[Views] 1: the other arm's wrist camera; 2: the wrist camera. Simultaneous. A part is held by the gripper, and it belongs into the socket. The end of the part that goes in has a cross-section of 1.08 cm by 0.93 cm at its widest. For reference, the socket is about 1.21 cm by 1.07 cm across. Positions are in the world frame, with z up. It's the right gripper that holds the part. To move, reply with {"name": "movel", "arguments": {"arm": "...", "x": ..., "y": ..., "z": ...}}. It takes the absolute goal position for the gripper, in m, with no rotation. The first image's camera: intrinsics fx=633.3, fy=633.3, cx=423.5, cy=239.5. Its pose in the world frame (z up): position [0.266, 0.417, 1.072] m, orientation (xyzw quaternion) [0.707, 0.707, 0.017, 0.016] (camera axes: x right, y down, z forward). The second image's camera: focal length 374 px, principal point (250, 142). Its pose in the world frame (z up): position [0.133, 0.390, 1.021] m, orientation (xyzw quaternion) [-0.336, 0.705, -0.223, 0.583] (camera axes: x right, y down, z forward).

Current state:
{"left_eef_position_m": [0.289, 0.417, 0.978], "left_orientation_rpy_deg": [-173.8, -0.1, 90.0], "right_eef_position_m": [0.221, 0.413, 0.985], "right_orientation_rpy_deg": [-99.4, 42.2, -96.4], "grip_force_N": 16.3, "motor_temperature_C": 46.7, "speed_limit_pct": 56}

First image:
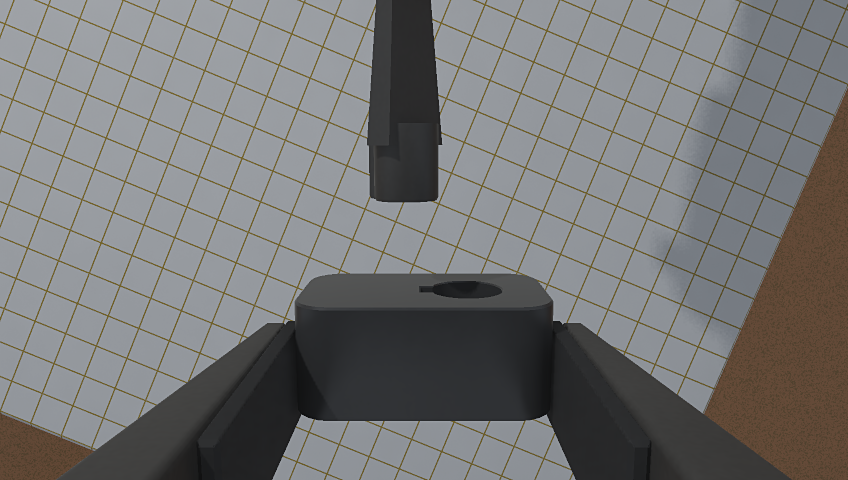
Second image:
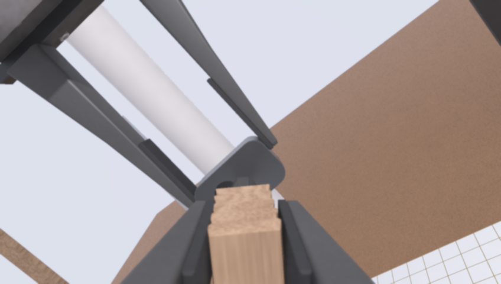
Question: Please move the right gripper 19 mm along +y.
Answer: {"name": "movel", "arguments": {"arm": "right", "x": 0.221, "y": 0.432, "z": 0.985}}
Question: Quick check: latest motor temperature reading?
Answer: 46.7 C
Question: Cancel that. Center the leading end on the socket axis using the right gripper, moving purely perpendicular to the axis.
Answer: {"name": "movel", "arguments": {"arm": "right", "x": 0.221, "y": 0.422, "z": 0.985}}
